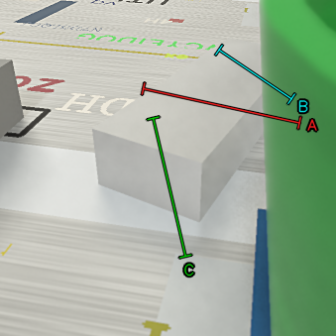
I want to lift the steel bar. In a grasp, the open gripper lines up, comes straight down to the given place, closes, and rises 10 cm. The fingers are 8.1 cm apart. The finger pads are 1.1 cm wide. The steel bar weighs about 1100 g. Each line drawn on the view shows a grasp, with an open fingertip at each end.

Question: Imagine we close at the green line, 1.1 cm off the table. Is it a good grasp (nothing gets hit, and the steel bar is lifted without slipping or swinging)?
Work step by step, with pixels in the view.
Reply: Open fingertips: (153, 118) and (185, 256)
Way in: a finger hits the steel bar at (151, 90).
Answer: No
